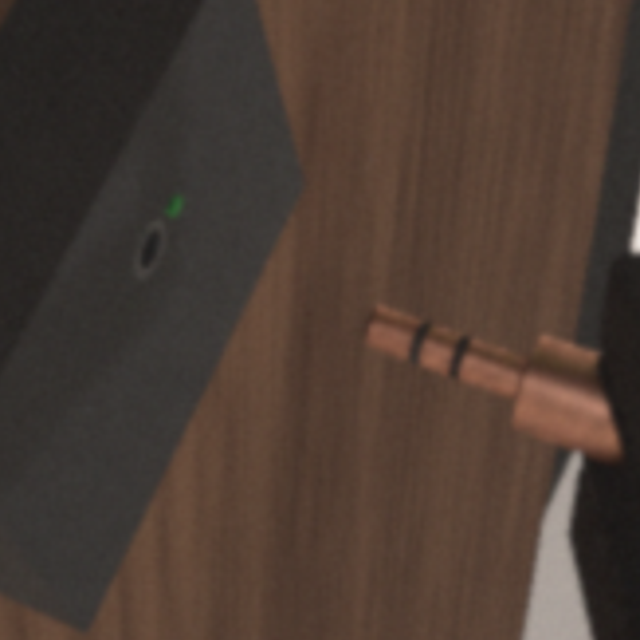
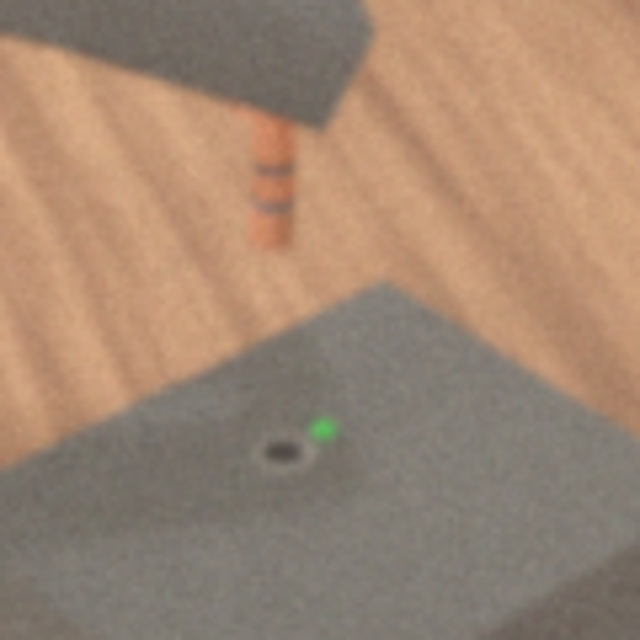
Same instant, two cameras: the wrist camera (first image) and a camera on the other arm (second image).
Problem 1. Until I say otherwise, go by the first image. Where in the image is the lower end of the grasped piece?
(368, 324)
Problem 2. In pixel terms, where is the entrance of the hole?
(150, 248)
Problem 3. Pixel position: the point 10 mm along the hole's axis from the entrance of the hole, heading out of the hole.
(250, 284)
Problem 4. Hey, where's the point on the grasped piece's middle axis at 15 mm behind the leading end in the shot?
(540, 386)
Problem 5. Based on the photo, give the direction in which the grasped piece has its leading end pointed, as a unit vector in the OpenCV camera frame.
[-0.90, -0.29, 0.34]
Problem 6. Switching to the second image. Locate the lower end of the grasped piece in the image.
(272, 244)
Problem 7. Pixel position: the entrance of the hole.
(283, 452)
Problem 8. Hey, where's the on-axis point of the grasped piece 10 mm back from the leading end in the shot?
(274, 141)
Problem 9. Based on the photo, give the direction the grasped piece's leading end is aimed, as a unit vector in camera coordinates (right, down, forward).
[-0.05, 0.72, 0.70]
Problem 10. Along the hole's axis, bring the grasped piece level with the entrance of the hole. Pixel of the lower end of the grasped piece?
(278, 449)
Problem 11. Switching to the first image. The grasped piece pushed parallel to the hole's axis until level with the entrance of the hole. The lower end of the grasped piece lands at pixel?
(148, 246)
